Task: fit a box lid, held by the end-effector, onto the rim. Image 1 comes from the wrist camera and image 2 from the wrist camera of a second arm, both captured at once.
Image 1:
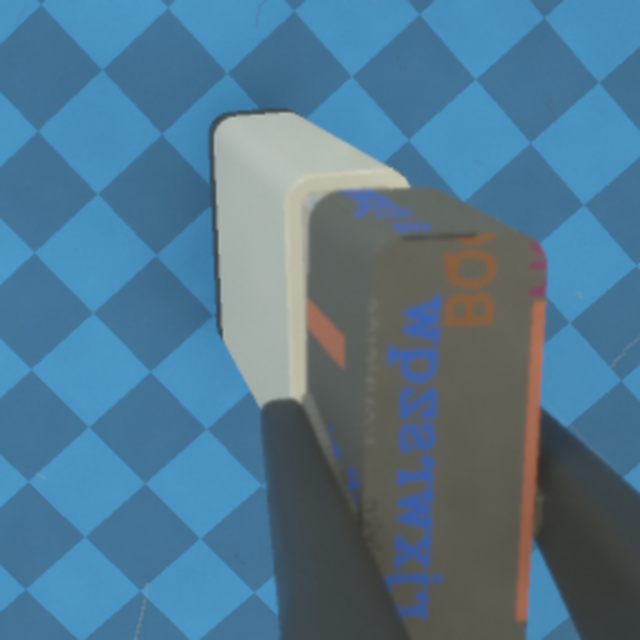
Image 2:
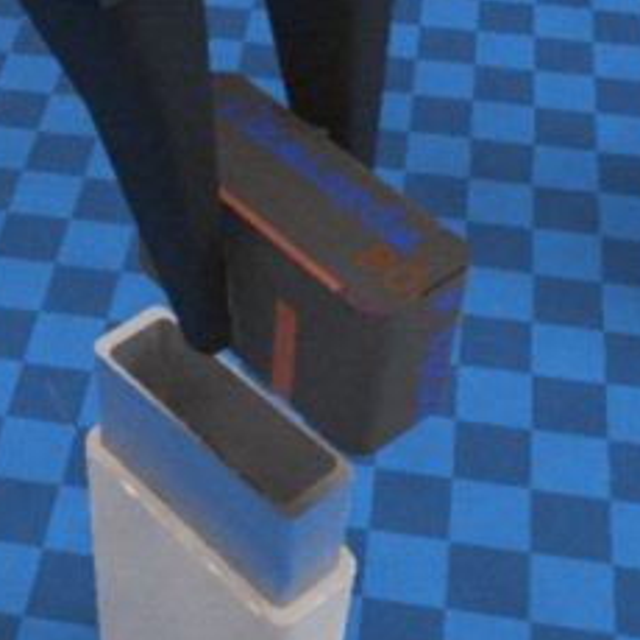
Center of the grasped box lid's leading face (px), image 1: (377, 384)
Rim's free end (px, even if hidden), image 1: (393, 380)
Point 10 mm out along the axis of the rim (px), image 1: (414, 402)
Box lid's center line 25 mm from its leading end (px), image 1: (440, 453)
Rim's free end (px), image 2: (219, 405)
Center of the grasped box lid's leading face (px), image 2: (283, 327)
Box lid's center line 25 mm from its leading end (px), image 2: (293, 201)
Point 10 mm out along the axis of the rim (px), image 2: (220, 363)
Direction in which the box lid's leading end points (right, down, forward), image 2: [0.02, 0.65, 0.76]
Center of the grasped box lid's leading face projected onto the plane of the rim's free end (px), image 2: (276, 405)
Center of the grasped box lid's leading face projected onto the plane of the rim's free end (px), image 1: (344, 344)
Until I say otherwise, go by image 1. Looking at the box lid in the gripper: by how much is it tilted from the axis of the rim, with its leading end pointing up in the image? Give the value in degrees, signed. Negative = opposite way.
0
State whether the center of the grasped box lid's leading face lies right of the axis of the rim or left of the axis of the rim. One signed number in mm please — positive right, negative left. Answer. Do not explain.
-7.4
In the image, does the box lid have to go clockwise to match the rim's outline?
No.
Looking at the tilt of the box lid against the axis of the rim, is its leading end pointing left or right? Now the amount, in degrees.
Left, 1 degree
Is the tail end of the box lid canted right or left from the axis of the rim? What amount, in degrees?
Right, 1 degree
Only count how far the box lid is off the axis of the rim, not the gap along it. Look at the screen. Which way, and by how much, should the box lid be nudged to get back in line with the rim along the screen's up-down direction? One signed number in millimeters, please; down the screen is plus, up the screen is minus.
+5.4 mm
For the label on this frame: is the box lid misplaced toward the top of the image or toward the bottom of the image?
Top
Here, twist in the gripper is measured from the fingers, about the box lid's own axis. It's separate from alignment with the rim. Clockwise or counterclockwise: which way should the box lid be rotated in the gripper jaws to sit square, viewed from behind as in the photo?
Counterclockwise
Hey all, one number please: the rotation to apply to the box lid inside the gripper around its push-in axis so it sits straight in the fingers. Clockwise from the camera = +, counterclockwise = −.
-3°
